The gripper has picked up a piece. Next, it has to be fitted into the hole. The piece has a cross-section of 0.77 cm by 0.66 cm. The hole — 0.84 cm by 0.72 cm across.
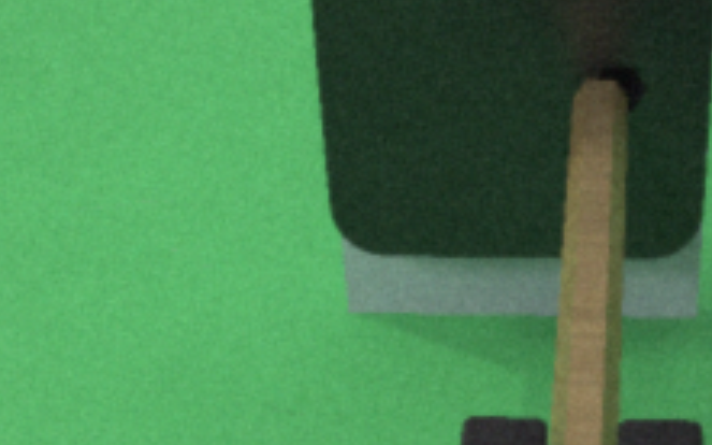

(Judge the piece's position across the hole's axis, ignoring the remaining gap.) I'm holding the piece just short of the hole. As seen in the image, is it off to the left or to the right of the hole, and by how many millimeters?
To the left, 2.6 mm
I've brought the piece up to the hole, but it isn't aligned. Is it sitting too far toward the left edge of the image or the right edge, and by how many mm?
The left edge, 2.6 mm
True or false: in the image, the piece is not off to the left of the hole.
False
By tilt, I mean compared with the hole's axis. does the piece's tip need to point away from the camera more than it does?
yes
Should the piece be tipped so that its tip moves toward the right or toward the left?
Its tip should move toward the left.
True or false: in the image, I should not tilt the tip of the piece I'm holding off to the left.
False
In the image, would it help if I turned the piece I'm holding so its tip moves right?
No
